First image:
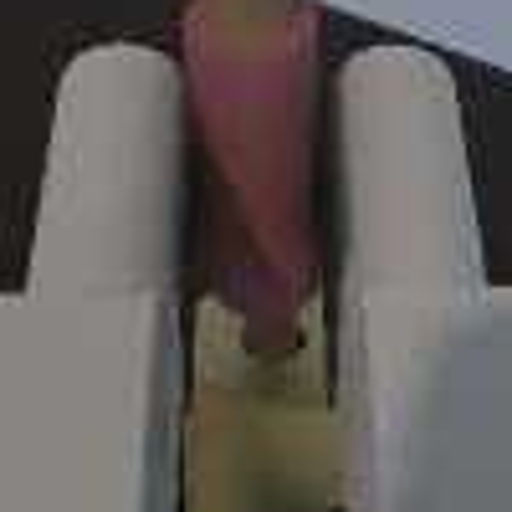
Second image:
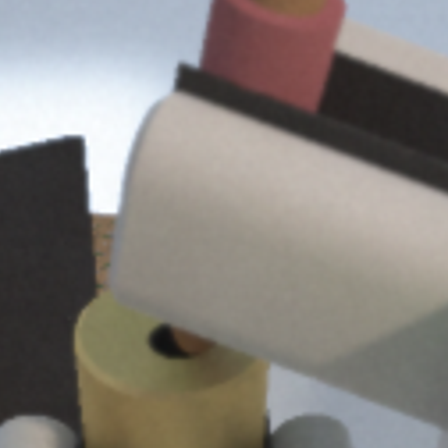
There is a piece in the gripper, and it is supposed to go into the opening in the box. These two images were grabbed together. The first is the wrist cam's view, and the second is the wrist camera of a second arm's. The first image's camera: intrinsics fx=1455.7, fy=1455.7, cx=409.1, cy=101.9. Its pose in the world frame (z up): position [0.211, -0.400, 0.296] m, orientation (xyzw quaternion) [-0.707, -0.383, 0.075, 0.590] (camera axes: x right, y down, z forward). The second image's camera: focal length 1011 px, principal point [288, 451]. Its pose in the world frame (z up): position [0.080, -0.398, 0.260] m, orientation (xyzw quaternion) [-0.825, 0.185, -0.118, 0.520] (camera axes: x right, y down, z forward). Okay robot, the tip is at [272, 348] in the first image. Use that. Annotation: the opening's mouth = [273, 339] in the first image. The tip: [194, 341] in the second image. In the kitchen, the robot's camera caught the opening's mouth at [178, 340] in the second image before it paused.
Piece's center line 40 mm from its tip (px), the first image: [253, 74]
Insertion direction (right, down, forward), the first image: [-0.04, 0.87, 0.50]
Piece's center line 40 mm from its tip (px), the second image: [266, 55]
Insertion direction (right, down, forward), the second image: [-0.07, 0.69, 0.72]
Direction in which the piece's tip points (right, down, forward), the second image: [-0.24, 0.60, 0.76]
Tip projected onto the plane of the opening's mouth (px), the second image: [194, 344]
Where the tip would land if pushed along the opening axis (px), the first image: [272, 351]
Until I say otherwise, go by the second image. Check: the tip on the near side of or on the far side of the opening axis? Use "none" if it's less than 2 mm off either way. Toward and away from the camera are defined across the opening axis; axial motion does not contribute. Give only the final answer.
none
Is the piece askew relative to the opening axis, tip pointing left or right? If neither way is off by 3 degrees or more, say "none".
Left
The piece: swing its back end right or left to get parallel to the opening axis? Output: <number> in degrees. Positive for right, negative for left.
-9
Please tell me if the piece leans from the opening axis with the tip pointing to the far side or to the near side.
Far side
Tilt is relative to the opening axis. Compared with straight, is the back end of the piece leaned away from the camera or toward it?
Toward the camera
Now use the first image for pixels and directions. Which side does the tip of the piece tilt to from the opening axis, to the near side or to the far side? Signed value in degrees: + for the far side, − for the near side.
11
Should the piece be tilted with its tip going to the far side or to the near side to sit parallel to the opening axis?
Near side
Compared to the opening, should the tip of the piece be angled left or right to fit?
Left.
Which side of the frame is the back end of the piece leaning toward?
Left
